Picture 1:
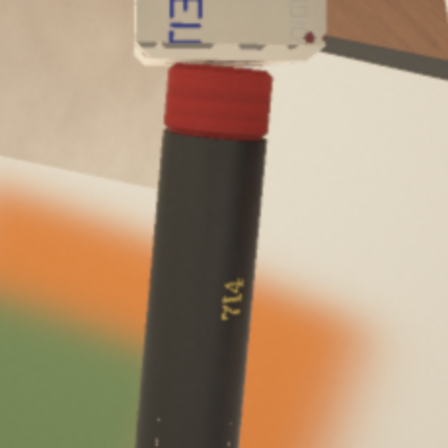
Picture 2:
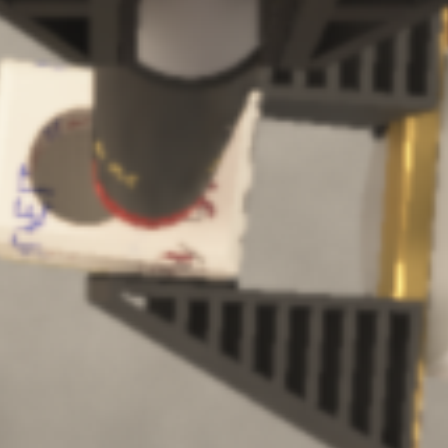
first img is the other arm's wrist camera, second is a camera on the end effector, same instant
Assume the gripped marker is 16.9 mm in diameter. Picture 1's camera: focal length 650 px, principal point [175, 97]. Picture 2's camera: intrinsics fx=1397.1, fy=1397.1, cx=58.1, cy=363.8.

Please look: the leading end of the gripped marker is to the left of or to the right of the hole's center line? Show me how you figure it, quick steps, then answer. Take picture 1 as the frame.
Leading end at [221, 66], hole at [214, 64]
Gap along the axis ≈ 0.6 mm
Pushed straight in, it lands at [221, 62]
Its miss has a component of 6.2 px right
Scale that way ≈ 5.97 px/mm
Offset = 6.2 / 5.97 = 1.0 mm
So: right
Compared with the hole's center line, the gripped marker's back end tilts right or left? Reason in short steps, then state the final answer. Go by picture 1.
Leading end at [221, 66]
50 mm back along its center line: [193, 373]
If it were straight, that would be at [215, 375]
The difference has a component of 22.3 px left
At about 6.17 px/mm, that's 22.3 / 6.17 = 3.6 mm
Its back end leans asin(3.6 / 50) = 4° that way, so its leading end points right
So: left
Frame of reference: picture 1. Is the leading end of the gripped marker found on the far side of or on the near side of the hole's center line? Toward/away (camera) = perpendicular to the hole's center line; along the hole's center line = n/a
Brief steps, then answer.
Leading end at [221, 66], hole at [214, 64]
Gap along the axis ≈ 0.6 mm
Pushed straight in, it lands at [221, 62]
Its miss has a component of 1.8 px to the near side
Scale that way ≈ 0.19 px/mm
Offset = 1.8 / 0.19 = 9.5 mm
So: near side
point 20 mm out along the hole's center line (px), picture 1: [212, 178]
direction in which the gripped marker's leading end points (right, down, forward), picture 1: [0.09, -1.00, -0.03]
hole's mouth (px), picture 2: [86, 166]
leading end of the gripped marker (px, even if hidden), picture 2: [151, 172]
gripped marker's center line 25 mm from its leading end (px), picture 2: [159, 135]
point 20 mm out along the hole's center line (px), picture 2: [86, 148]
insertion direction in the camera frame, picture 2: [0.02, -0.02, 1.00]
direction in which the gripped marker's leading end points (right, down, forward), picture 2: [0.03, 0.05, 1.00]
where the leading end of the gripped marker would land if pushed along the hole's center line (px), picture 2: [151, 173]
